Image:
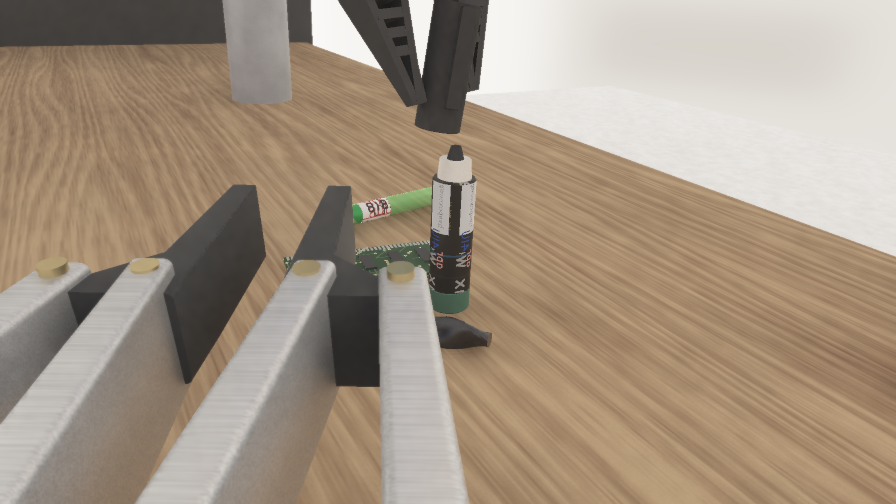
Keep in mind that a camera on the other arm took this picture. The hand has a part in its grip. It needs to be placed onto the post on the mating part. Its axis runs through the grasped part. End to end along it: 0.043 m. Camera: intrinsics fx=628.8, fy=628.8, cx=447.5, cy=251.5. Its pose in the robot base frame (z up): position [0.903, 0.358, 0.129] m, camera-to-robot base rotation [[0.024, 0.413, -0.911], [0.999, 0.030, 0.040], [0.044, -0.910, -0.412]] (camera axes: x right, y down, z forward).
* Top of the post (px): x=456, y=146
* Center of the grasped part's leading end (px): x=437, y=128
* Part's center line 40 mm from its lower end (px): x=456, y=12
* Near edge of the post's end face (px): x=456, y=147
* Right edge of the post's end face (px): x=461, y=146
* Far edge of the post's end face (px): x=456, y=144
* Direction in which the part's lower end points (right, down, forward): [-0.17, 0.93, 0.33]
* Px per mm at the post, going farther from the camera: 0.7
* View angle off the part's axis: 81.2 degrees
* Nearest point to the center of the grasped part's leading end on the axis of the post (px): x=457, y=125
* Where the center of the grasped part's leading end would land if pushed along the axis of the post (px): x=436, y=149
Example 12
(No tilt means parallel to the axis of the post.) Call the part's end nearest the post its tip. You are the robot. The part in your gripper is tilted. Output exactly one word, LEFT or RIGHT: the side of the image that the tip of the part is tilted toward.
LEFT
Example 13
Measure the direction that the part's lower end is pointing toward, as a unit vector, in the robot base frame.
[0.07, -0.13, -0.99]
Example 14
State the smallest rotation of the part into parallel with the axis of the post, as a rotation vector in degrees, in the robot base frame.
[8, 4, 0]
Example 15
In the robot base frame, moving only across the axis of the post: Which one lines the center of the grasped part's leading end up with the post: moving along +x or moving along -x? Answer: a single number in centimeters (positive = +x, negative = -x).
-0.61
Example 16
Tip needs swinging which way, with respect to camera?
Away from the camera.
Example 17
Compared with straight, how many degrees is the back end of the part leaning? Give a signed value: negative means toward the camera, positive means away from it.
+4.6°
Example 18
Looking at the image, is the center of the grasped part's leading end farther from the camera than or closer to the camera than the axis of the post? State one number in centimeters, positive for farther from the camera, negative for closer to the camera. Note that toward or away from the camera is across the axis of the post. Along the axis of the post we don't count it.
-0.63
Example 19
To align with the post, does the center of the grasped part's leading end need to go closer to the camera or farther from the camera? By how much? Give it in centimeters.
Farther, 0.63 cm
